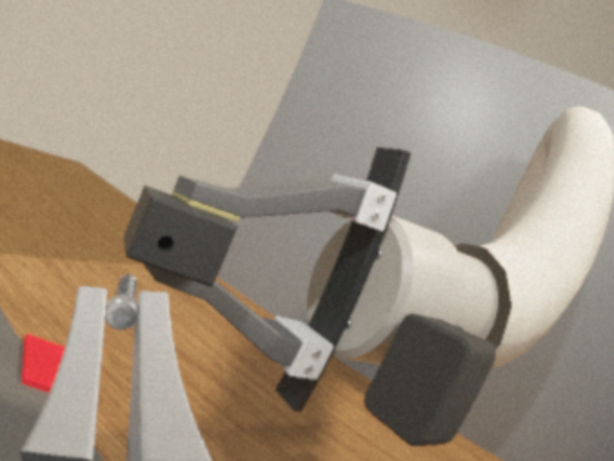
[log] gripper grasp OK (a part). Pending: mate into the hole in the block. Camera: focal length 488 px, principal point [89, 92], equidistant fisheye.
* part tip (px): [128, 282]
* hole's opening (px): [165, 243]
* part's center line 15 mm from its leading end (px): [124, 301]
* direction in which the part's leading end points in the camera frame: [0.14, 0.08, 0.99]

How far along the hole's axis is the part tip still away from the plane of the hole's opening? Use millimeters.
Hard to tell from nearly end-on: roughly 25 to 42 mm. A side view would settle it.
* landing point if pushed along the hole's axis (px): [125, 257]
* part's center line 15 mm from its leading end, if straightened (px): [129, 300]

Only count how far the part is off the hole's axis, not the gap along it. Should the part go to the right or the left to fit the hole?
It should go to the right.

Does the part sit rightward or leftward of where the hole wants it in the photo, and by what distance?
Leftward, 13.1 mm

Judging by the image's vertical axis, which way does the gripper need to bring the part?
Up

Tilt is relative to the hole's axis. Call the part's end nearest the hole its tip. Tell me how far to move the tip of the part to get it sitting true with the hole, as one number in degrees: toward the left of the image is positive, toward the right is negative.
5°

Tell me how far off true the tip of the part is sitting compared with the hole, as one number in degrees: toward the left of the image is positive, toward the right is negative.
-5°

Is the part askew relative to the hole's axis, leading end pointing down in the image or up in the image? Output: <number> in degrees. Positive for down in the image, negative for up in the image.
-1
